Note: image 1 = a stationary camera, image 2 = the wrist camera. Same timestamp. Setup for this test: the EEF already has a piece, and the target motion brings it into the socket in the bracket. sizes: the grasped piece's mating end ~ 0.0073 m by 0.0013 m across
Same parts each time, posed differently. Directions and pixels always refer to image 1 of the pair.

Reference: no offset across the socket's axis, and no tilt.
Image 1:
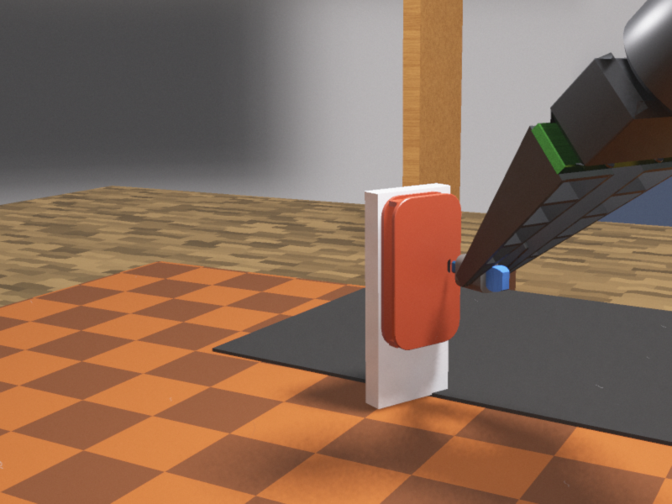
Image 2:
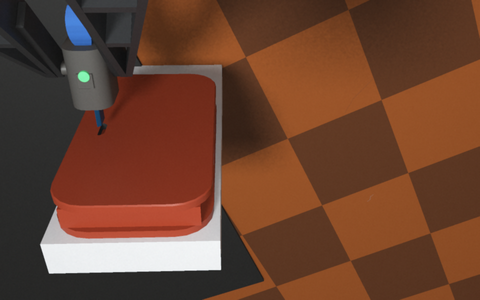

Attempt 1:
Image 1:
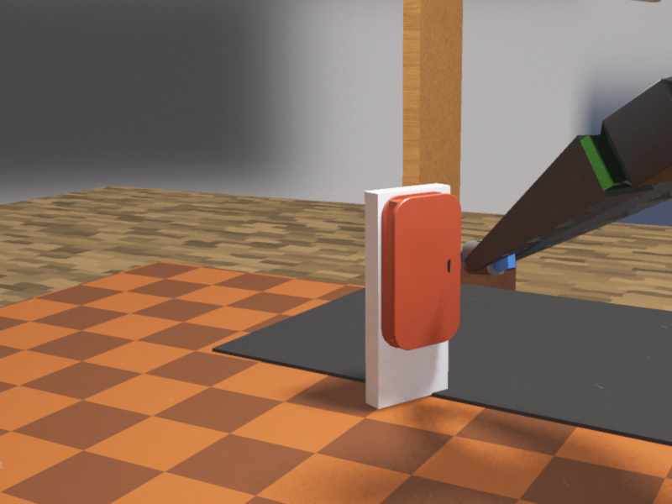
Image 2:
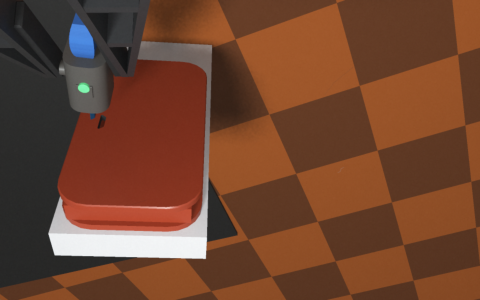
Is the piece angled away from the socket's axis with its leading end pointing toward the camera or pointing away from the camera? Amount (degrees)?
Away, 7°

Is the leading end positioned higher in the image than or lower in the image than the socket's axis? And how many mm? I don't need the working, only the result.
Higher, 7 mm

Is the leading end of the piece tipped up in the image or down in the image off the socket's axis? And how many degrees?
Down, 7°

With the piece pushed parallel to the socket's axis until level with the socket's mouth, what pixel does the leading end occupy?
(449, 254)

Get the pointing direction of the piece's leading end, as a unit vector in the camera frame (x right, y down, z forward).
[-0.49, -0.01, 0.87]

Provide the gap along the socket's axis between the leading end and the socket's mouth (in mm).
10 mm

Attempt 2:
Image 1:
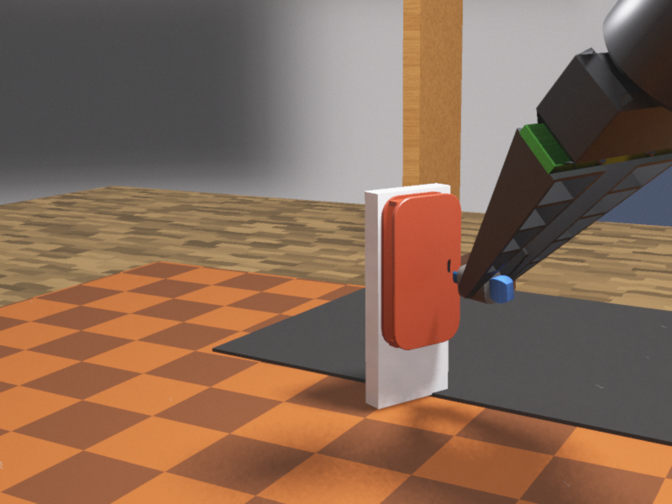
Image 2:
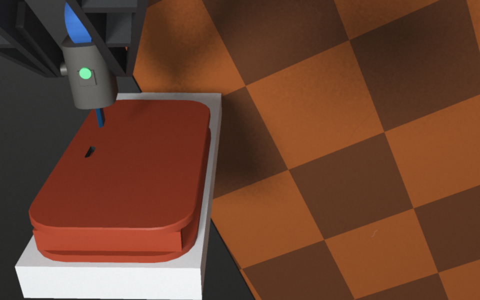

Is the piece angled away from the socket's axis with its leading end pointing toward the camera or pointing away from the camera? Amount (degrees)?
Toward, 2°

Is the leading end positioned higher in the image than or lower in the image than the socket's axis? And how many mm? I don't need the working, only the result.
Lower, 5 mm

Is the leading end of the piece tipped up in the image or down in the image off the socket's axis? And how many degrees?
Down, 1°

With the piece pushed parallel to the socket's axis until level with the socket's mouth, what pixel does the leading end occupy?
(443, 274)

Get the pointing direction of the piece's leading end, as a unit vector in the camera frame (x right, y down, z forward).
[-0.60, -0.16, 0.78]

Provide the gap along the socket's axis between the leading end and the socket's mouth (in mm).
9 mm

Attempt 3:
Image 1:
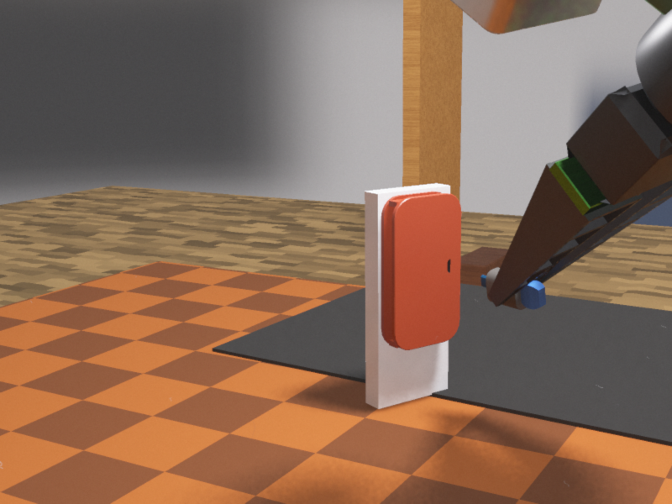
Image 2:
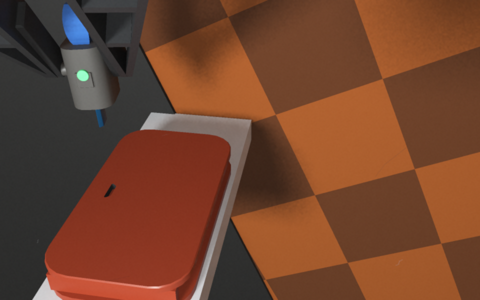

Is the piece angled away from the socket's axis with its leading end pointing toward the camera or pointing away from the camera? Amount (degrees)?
Toward, 3°

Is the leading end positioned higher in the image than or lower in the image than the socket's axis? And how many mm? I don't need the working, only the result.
Lower, 3 mm

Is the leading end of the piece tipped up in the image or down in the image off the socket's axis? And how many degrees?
0°

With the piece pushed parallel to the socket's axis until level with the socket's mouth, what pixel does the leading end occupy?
(448, 272)

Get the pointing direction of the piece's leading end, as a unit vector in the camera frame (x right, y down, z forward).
[-0.61, -0.17, 0.78]

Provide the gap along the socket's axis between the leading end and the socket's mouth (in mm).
27 mm

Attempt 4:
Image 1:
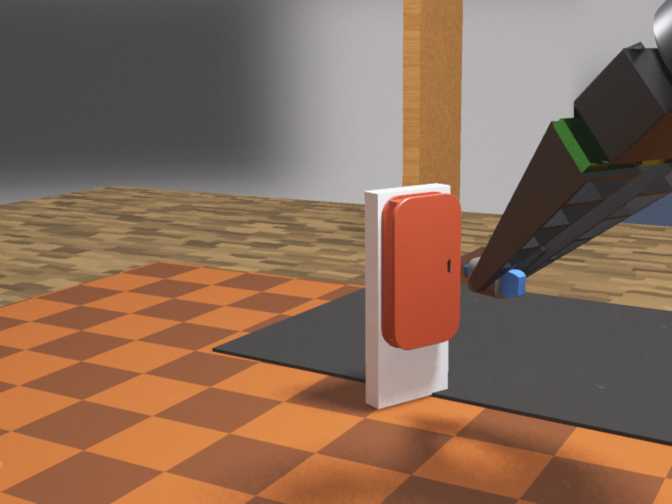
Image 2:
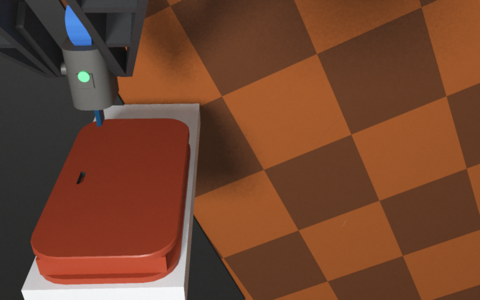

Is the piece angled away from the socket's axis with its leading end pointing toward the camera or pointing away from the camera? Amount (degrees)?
0°

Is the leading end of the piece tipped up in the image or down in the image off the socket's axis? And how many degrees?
0°

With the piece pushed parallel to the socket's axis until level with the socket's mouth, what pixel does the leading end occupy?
(432, 262)

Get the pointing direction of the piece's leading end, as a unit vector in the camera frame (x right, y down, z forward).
[-0.57, -0.16, 0.81]

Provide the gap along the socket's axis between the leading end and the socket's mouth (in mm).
27 mm

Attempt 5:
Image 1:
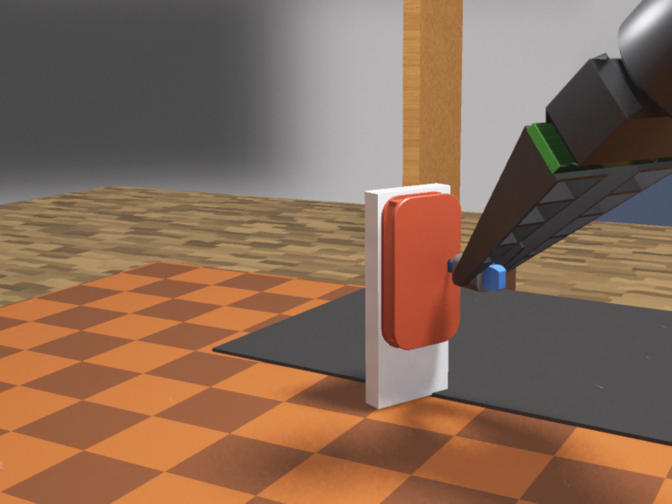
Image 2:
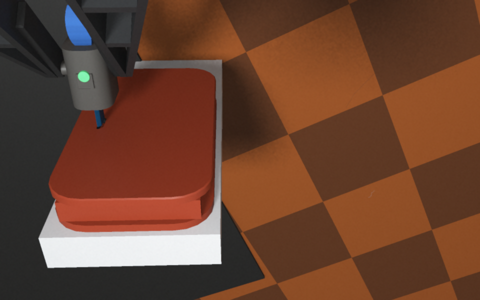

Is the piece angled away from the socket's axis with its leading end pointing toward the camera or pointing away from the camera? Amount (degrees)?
0°

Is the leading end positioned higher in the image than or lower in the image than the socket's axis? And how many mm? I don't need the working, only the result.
0 mm

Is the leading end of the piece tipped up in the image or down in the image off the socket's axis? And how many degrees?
0°

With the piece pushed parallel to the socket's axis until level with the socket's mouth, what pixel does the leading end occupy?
(449, 266)

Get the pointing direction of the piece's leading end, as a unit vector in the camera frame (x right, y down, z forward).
[-0.56, -0.16, 0.81]

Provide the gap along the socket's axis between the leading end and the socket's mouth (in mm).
0 mm
